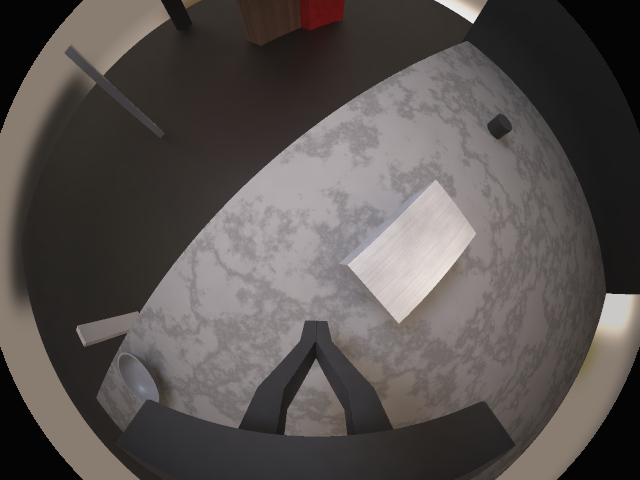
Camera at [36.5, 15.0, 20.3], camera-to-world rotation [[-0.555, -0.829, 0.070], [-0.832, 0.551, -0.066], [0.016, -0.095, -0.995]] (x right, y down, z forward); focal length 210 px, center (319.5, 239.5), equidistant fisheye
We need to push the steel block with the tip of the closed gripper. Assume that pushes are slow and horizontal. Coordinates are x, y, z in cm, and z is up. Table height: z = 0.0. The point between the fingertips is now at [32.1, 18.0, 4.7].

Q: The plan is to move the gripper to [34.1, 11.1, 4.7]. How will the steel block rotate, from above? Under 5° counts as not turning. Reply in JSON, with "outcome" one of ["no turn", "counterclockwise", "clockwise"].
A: {"outcome": "clockwise"}

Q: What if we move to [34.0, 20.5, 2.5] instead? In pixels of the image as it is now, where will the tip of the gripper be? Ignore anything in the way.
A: [280, 318]

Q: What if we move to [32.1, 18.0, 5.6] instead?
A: [316, 333]

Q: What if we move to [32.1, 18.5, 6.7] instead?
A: [310, 342]

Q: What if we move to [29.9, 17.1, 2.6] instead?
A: [338, 335]

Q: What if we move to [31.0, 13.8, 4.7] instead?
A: [369, 310]
